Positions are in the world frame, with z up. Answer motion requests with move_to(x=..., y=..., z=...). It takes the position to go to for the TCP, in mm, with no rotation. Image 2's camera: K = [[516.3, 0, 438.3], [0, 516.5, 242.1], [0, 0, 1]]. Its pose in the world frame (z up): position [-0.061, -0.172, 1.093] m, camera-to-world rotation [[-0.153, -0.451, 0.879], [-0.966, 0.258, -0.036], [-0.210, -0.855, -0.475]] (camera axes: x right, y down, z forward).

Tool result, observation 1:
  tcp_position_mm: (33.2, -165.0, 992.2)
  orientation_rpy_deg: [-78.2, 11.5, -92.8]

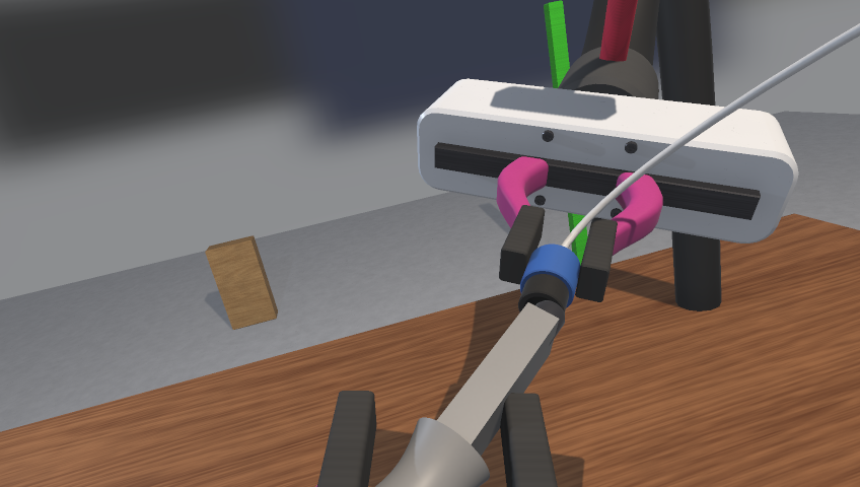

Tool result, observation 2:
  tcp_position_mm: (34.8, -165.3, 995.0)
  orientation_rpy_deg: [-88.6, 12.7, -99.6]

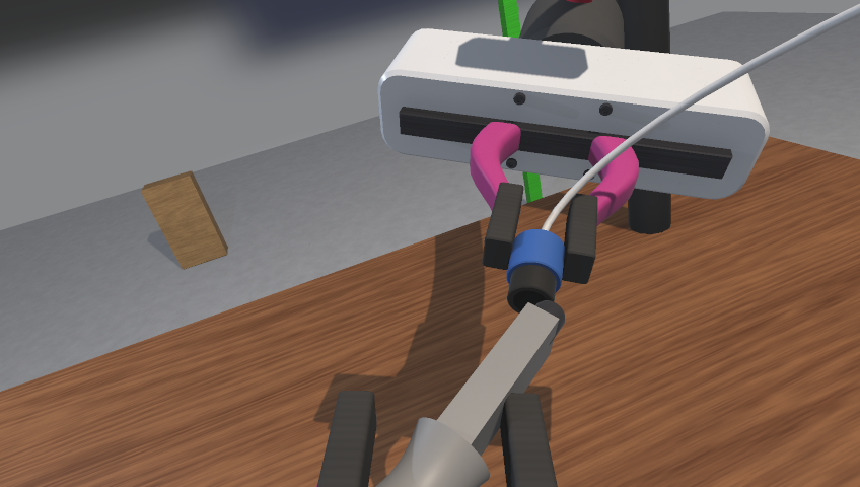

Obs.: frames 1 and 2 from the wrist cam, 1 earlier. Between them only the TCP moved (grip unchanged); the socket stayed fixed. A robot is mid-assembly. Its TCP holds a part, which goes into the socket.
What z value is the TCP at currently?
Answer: 995.0 mm
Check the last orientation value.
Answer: [-88.6, 12.7, -99.6]
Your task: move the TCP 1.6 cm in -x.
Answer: move_to(x=18.8, y=-165.3, z=995.0)
